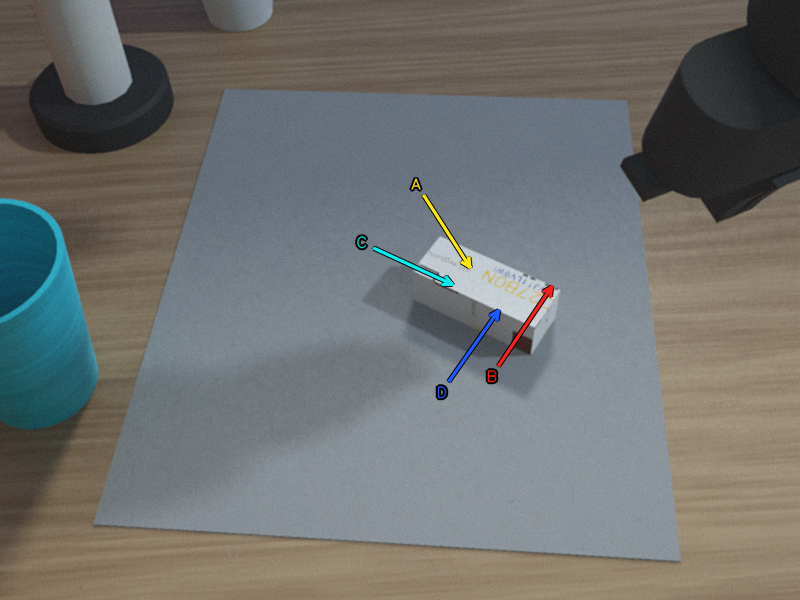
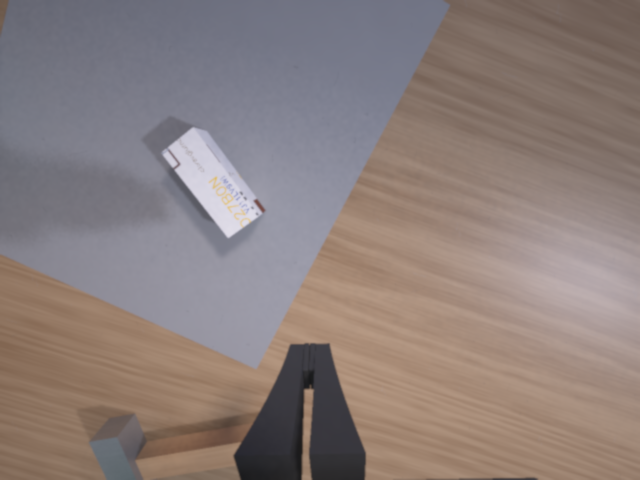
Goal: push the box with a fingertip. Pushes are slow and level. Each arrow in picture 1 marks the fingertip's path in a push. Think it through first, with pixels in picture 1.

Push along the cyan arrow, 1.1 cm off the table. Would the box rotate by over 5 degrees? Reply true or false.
Center of mass: (484, 294)
Path: (374, 248) to (451, 284)
Looking along the push, its line passes 0.2 cm right of the center of mass.
That leaves almost no lever to turn it.
Answer: false
